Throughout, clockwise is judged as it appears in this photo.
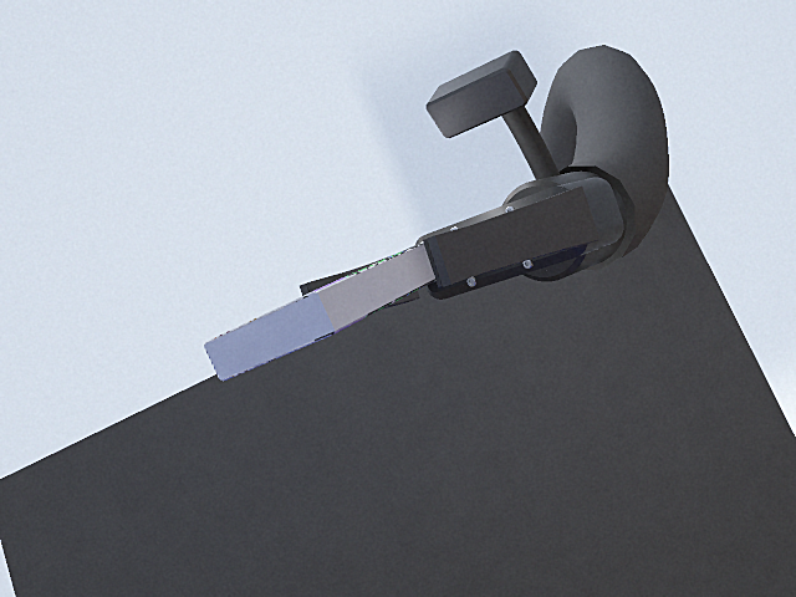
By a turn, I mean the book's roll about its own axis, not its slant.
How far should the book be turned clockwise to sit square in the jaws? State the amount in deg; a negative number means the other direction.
4.0
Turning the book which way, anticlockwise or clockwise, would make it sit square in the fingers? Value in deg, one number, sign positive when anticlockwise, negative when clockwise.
-4.0
